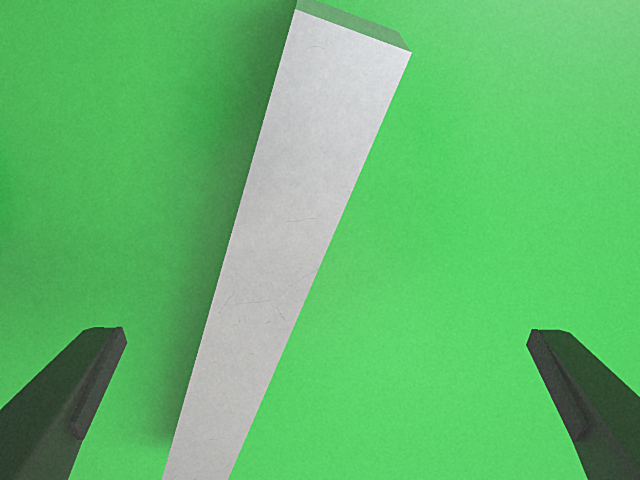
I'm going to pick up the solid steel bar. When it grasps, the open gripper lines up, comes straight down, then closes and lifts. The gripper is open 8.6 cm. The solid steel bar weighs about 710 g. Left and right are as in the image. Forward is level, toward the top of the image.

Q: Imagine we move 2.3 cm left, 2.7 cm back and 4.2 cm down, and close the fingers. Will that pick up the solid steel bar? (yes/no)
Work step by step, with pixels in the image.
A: Open fingertips: (117, 298) and (385, 299)
Their height above the table: 0.6 cm
Way in: clear.
The fingers overlap it by 1.5 cm from their tips.
Width at the pads: 2.6 cm
Once gripped, the pads press on it about 20° from head-on.
Weight: about 710 g
Center of mass: (250, 312), 0.2 cm horizontally from the middle of where it's gripped
The pads can hold that.
Answer: yes

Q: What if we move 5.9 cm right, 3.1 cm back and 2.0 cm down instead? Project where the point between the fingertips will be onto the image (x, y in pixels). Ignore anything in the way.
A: (532, 360)

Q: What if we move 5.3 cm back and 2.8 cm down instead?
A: (324, 386)

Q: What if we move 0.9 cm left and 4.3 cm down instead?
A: (294, 226)
